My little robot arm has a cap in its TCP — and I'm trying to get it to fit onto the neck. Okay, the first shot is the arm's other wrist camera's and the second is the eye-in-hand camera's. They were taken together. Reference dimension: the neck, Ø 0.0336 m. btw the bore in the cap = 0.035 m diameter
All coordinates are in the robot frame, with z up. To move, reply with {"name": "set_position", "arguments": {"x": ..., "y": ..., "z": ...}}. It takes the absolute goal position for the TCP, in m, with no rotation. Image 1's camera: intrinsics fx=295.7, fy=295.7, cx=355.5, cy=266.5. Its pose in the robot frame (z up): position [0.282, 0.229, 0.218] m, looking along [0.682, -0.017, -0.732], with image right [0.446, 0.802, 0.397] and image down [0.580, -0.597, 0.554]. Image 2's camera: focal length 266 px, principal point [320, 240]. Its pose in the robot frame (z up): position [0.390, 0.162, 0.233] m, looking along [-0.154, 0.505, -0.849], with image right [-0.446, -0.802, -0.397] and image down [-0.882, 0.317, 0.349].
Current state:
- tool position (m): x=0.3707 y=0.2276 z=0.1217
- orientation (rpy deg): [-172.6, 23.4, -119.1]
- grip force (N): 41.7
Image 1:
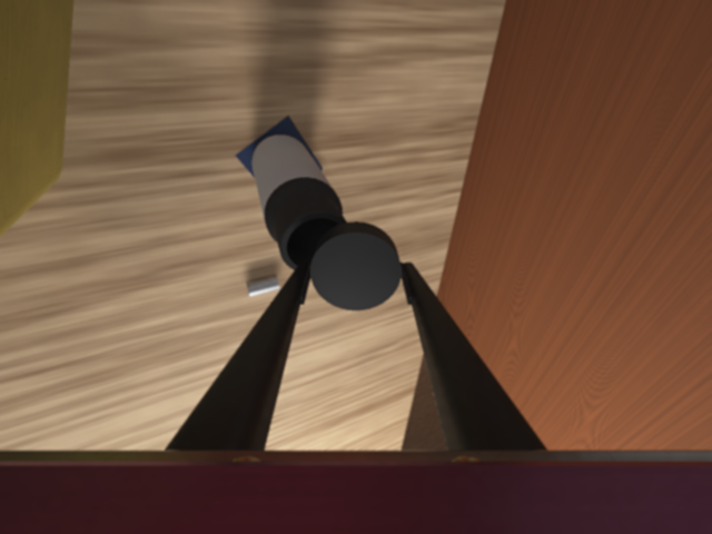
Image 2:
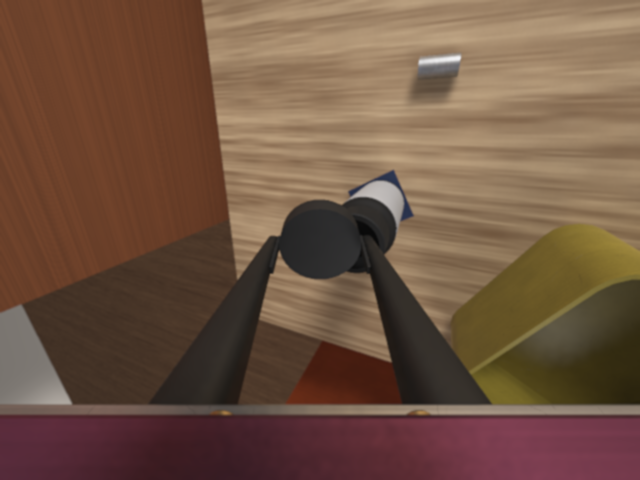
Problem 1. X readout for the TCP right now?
0.3707
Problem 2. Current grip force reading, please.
41.7 N
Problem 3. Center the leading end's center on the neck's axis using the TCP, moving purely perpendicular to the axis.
{"name": "set_position", "arguments": {"x": 0.3577, "y": 0.2174, "z": 0.1209}}
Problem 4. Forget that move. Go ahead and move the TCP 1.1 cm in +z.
{"name": "set_position", "arguments": {"x": 0.3707, "y": 0.2276, "z": 0.1327}}
